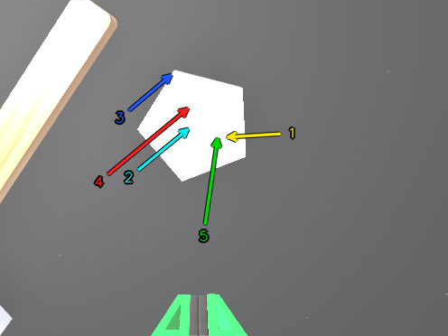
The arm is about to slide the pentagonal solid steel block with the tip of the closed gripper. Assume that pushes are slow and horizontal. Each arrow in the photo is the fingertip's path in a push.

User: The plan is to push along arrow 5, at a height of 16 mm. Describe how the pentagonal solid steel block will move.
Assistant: It slides, and turns counterclockwise by about 10° (seen from above).

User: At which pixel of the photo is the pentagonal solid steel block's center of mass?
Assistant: [196, 123]

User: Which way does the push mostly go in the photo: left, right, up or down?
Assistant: up
